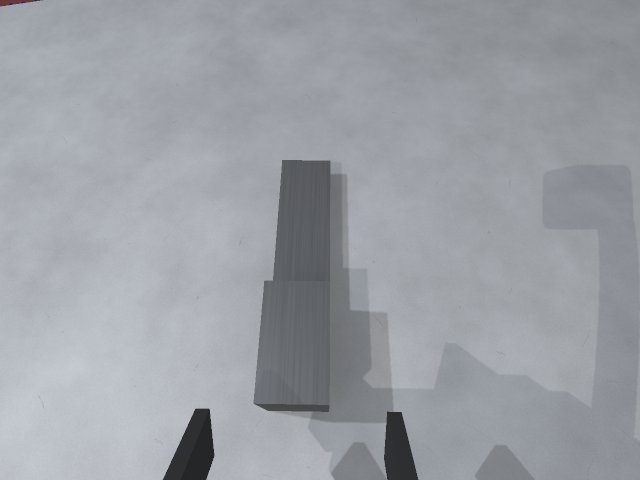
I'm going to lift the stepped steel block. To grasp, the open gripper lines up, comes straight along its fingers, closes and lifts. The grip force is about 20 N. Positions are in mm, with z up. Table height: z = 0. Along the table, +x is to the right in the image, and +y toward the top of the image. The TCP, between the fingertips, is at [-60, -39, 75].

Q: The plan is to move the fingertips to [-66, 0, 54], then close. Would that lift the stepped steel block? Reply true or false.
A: false

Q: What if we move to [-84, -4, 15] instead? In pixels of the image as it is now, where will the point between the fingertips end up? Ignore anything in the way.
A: [264, 363]

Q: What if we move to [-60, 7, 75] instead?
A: [301, 309]

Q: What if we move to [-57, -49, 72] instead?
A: [307, 463]

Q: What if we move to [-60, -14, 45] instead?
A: [303, 375]

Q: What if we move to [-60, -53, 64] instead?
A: [299, 476]

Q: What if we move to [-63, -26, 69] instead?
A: [293, 396]

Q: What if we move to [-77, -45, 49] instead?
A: [261, 450]
